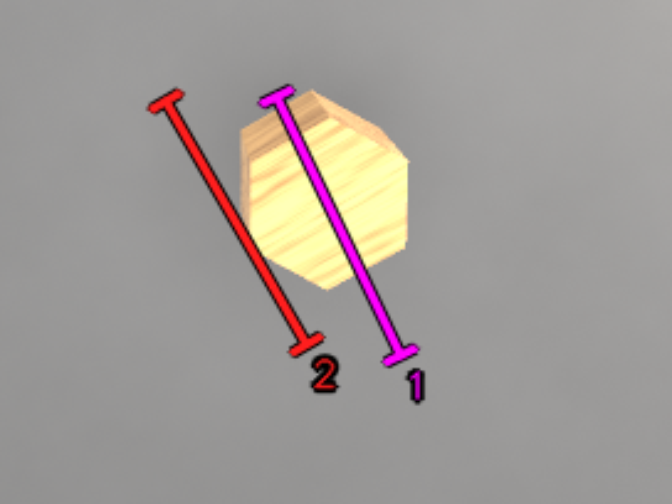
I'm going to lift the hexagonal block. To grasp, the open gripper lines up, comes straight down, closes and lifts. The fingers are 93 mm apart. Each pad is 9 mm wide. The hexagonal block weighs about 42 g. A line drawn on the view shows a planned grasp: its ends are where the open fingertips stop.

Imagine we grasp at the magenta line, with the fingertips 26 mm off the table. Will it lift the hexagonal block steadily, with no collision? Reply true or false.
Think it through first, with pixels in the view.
Open fingertips: (276, 96) and (400, 355)
Way in: clear.
The fingers overlap it by 13 mm from their tips.
Width at the pads: 45 mm
Once gripped, the pads press on it head-on.
Weight: about 42 g
Center of mass: (318, 185), 1 mm horizontally from the middle of where it's gripped
The pads can hold that.
Answer: true
